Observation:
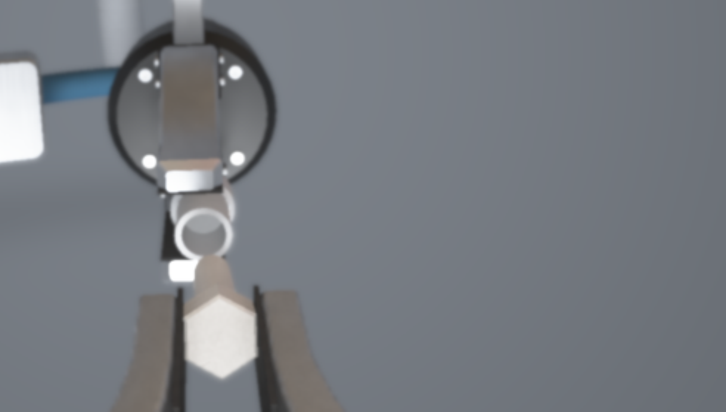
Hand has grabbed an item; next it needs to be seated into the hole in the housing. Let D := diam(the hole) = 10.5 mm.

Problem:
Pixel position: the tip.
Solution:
(211, 273)

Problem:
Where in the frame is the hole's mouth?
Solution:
(203, 235)

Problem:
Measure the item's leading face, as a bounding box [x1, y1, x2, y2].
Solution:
[193, 254, 230, 292]

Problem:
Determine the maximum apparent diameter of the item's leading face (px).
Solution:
38

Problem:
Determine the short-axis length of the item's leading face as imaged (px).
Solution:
37

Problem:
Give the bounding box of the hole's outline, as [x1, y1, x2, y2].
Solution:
[181, 213, 226, 256]

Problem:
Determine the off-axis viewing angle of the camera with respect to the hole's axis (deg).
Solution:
25

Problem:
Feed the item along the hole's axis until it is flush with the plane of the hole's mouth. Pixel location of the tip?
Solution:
(211, 260)

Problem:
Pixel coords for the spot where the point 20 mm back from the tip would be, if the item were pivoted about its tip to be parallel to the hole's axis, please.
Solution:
(214, 325)

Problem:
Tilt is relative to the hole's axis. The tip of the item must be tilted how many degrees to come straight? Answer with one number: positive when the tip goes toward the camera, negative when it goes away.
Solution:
+12°

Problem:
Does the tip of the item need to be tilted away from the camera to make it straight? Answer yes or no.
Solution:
no

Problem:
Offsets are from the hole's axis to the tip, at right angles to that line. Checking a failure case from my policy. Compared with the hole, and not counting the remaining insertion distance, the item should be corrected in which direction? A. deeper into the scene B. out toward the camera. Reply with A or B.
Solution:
B

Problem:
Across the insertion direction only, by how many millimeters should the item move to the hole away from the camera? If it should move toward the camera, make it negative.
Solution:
-6.3 mm
